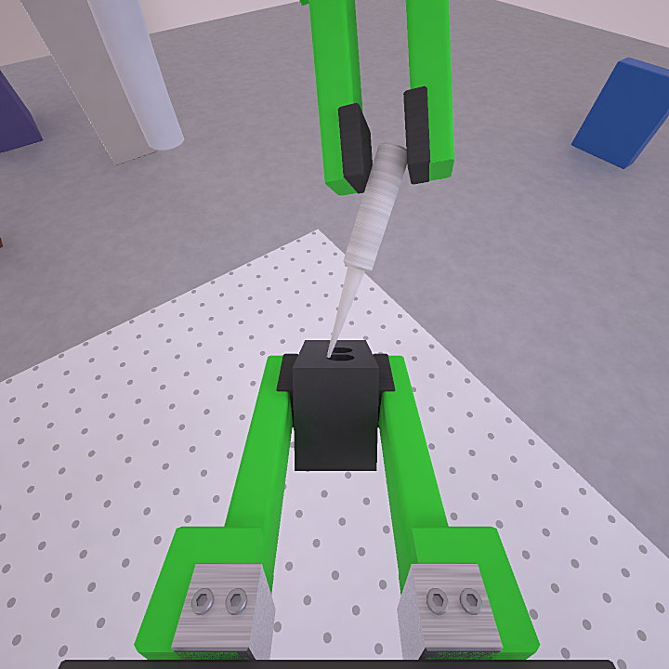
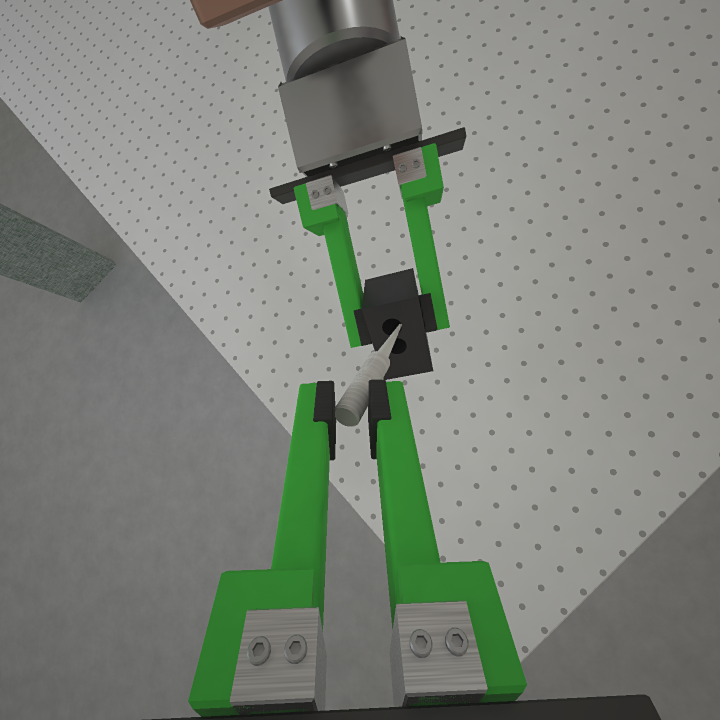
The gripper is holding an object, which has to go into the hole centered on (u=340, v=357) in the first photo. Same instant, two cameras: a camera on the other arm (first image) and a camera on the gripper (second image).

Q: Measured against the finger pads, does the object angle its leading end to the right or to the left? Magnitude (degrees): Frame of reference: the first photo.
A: 23 degrees left
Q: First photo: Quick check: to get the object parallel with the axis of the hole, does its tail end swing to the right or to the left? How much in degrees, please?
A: 17 degrees left
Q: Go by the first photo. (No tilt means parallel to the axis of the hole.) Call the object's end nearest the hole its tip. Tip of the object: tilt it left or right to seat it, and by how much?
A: Right by 17°
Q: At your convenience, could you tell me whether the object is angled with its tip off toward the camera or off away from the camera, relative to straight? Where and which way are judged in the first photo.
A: Away
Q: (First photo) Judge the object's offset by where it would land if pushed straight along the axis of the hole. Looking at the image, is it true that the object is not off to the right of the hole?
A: Yes
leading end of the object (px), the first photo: x=328, y=357
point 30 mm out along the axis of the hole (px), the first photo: x=340, y=292
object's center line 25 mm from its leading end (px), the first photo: x=344, y=305
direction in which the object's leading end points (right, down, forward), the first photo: [-0.29, 0.92, 0.26]
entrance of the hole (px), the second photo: x=392, y=327
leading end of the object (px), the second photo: x=400, y=324
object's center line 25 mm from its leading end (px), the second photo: x=388, y=344
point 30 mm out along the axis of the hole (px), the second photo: x=392, y=353
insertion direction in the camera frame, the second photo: [0.06, -0.58, 0.81]
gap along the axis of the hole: 0 mm
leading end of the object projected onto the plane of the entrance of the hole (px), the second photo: x=400, y=324
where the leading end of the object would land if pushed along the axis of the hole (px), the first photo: x=328, y=357
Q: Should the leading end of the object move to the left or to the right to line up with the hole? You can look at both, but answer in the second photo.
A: left
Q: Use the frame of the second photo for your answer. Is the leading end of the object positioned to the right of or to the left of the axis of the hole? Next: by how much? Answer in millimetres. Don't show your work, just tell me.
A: 5 mm right
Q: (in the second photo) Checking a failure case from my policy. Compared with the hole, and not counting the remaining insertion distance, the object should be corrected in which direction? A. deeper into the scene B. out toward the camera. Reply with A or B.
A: A
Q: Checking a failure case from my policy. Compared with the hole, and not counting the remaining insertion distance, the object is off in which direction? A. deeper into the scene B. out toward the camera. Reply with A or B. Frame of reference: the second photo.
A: B
